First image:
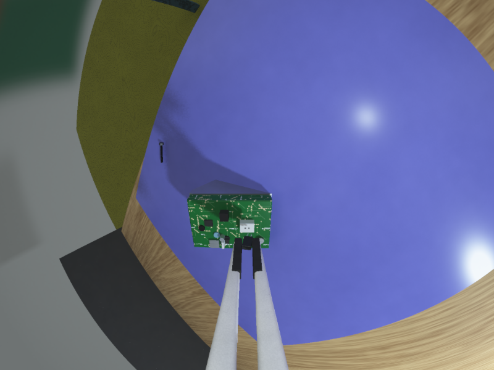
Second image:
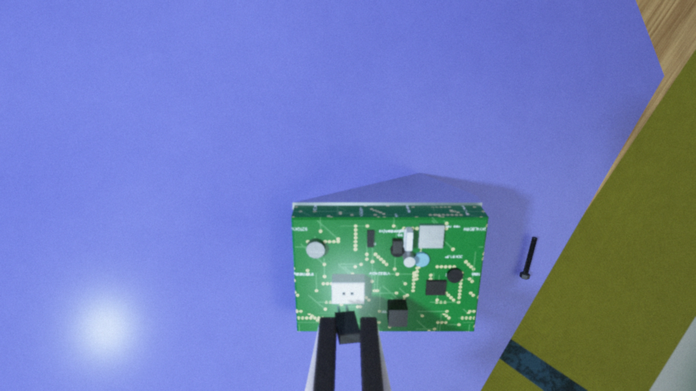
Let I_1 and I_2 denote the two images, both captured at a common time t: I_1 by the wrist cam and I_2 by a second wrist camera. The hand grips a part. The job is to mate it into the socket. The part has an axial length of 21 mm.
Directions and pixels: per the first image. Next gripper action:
Tilt the part's tail end 9° right, pivoting on its tip. Move the part 2.5 mm left. Then slide it straight in.
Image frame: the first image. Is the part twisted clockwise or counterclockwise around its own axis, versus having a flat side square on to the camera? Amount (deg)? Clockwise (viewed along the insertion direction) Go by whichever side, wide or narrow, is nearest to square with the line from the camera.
Unclear from this view: somewhere between 24° clockwise and 38° counterclockwise. A closer look or another angle would help.
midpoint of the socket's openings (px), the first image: [247, 228]
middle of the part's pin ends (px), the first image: [249, 233]
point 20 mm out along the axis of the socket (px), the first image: [247, 240]
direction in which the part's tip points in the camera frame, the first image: [0.15, -0.38, 0.91]
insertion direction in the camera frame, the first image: [0.00, -0.37, 0.93]
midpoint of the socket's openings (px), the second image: [348, 293]
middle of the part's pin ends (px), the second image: [342, 306]
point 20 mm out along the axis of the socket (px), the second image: [348, 323]
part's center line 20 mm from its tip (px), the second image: [349, 337]
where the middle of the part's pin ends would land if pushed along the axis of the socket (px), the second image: [342, 293]
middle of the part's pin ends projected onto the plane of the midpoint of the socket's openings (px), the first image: [249, 228]
